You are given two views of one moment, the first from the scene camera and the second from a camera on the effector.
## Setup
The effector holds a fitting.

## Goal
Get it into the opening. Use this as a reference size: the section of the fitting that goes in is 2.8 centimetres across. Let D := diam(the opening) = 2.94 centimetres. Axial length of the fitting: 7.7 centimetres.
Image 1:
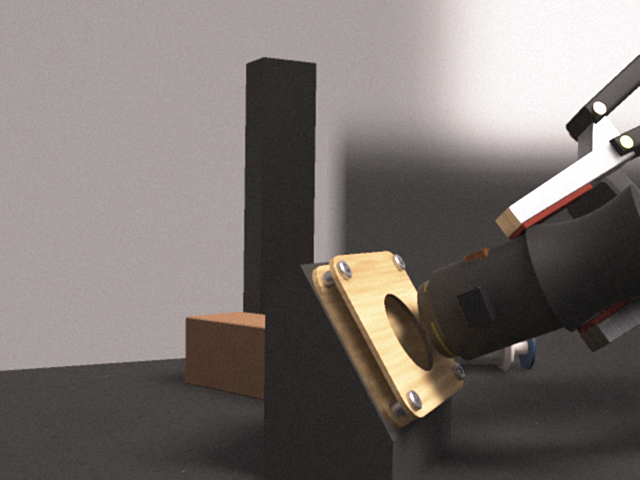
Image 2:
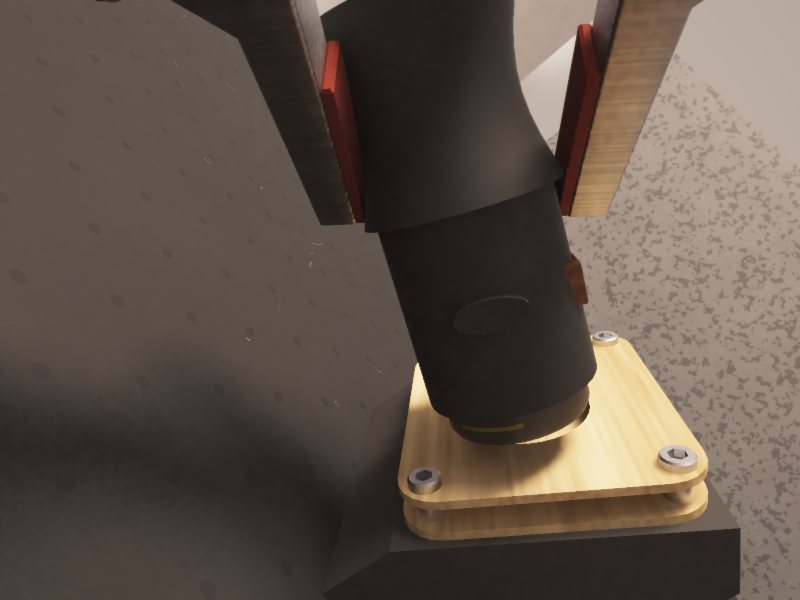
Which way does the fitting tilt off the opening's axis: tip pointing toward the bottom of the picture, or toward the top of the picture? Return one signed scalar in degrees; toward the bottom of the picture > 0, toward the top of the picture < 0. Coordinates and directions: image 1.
-8
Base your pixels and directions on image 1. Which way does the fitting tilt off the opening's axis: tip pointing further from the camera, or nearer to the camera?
Further
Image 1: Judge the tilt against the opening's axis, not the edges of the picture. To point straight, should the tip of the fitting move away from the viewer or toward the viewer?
toward
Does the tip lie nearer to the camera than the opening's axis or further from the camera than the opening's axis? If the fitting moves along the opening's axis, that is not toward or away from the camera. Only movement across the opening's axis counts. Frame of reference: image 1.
Further
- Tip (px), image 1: (435, 321)
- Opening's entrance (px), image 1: (409, 331)
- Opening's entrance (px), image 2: (520, 407)
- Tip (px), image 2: (519, 409)
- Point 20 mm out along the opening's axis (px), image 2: (510, 323)
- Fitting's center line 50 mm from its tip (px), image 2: (451, 162)
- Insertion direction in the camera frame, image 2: [0.16, 0.94, 0.30]
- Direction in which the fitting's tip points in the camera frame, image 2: [0.29, 0.93, 0.22]
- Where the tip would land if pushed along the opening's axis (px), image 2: (522, 437)
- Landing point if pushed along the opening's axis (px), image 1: (420, 329)
